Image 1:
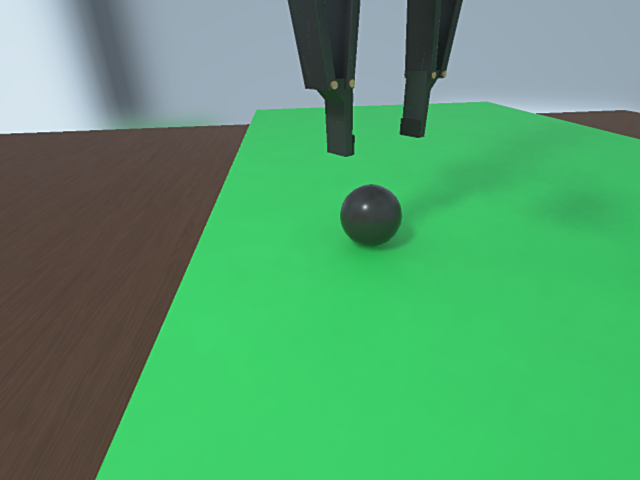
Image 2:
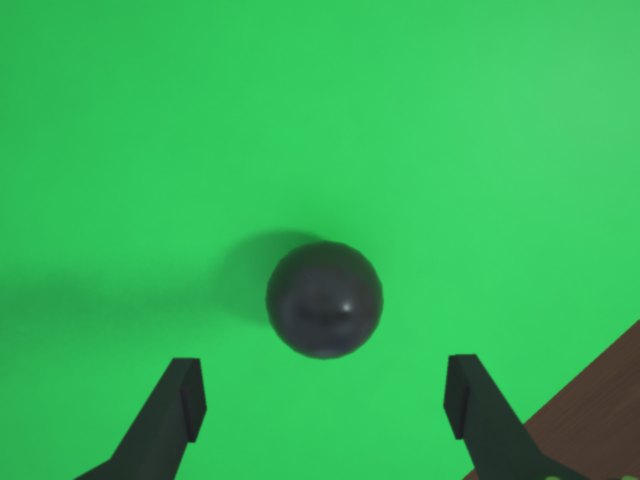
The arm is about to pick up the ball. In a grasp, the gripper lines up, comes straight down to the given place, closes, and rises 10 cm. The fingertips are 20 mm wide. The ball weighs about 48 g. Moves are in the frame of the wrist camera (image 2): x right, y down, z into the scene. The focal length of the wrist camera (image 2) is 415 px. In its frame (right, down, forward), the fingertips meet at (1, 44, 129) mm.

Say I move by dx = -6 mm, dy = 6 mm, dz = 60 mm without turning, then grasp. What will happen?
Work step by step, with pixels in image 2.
Open fingertips: (228, 351) and (392, 349)
Their height above the table: 35 mm
Way in: clear.
The fingers overlap it by 15 mm from their tips.
They meet a corner or a slope.
That's too steep for friction to hold.
Answer: It slips out of the fingers as they lift.

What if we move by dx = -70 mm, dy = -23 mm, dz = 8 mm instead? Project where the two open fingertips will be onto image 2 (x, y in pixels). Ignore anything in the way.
(0, 305) and (226, 302)

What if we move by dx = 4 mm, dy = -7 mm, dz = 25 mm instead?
(233, 342) and (434, 339)

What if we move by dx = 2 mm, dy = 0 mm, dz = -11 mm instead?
(200, 397) and (464, 394)

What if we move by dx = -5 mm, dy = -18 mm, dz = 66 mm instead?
(231, 297) and (390, 294)

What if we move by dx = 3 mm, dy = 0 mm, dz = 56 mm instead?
(245, 340) and (413, 337)

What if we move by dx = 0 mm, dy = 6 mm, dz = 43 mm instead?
(233, 361) and (413, 358)

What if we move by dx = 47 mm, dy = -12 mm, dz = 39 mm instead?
(346, 320) and (532, 317)

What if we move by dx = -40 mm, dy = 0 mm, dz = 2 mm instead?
(79, 381) and (316, 378)
